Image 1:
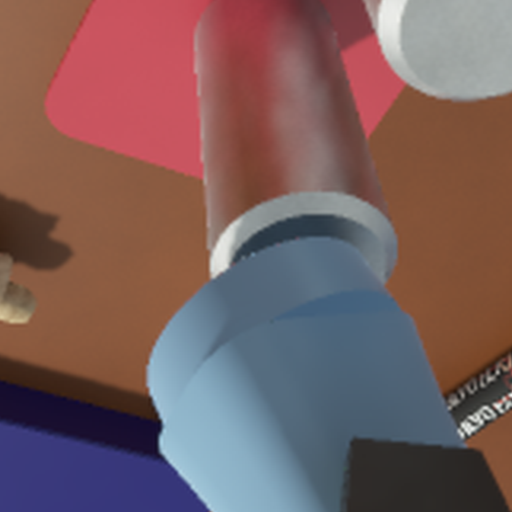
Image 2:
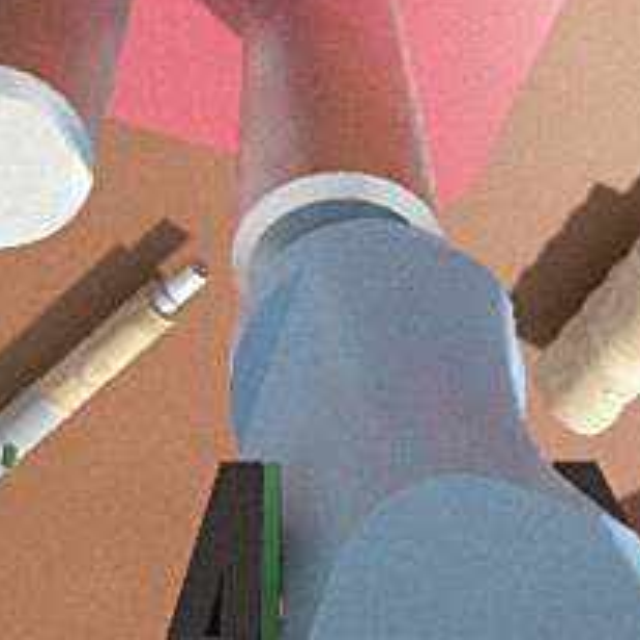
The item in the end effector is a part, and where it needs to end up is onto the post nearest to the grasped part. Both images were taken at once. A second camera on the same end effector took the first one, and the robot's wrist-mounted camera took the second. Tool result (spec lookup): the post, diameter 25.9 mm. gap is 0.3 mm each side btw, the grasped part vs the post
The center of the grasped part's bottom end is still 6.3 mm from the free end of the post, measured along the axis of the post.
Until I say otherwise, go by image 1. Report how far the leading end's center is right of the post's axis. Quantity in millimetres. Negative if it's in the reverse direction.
-7

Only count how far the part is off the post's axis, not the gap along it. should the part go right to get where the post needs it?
yes

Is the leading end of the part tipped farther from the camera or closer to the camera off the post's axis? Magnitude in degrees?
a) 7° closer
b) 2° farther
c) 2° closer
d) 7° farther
a

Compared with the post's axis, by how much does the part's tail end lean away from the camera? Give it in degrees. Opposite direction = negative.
7

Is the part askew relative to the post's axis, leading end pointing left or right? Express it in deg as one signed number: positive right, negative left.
-20

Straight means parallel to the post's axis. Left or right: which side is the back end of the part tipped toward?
Right

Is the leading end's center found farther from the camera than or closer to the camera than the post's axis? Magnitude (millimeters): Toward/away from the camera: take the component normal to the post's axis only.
farther, 1 mm
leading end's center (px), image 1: (262, 327)
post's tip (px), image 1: (307, 273)
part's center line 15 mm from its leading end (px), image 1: (319, 426)
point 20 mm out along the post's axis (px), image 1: (331, 405)
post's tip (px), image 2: (339, 272)
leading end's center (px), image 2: (368, 355)
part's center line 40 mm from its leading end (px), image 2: (423, 586)
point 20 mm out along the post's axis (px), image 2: (350, 415)
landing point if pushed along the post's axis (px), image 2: (364, 314)
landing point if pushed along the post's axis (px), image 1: (257, 289)
